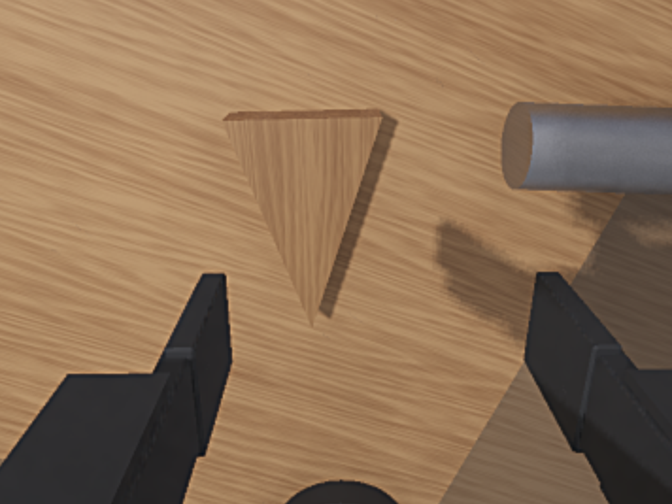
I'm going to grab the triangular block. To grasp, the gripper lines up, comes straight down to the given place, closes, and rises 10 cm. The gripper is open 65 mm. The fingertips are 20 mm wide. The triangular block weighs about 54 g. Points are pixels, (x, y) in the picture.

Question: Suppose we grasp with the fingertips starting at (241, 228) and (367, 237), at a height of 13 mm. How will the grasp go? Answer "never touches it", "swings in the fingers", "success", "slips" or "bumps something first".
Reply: success
